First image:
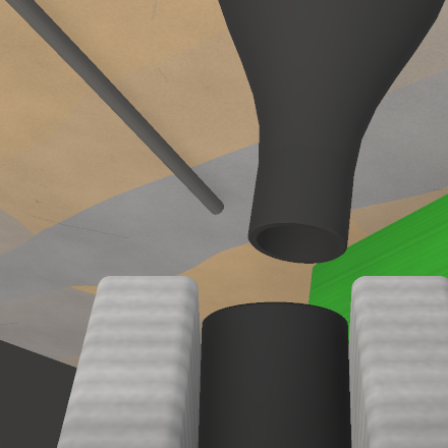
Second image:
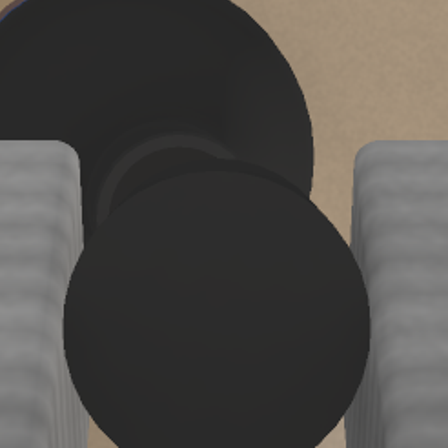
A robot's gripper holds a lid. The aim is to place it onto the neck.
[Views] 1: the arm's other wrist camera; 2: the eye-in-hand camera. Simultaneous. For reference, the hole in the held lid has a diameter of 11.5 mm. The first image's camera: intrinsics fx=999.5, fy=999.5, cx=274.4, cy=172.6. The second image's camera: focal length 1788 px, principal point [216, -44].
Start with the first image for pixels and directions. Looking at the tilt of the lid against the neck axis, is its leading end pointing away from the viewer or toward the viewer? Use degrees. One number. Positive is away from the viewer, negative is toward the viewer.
-3.3

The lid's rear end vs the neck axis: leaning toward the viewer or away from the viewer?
Away

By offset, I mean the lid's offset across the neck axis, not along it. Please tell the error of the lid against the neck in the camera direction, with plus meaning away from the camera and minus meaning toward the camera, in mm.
-2.7 mm

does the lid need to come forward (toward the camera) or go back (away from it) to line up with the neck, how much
back, 2.7 mm

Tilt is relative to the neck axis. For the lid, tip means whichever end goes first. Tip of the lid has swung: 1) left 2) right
1

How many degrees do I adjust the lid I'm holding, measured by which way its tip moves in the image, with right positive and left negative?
7.0°

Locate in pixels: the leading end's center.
[274, 322]

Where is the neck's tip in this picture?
[297, 243]

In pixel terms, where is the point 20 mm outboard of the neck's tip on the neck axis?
[274, 426]

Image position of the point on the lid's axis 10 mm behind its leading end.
[274, 422]

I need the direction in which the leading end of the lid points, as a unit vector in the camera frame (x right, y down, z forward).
[0.00, -0.91, 0.42]

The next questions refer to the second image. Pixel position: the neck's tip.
[178, 217]

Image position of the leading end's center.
[216, 286]

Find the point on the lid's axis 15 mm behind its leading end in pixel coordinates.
[216, 318]

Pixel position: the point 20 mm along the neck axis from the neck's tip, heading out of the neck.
[216, 265]

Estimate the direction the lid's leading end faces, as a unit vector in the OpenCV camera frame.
[0.00, 0.08, 1.00]

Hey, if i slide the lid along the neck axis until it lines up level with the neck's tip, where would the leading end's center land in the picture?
[197, 259]

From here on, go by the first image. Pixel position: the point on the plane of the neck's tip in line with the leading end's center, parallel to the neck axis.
[286, 232]
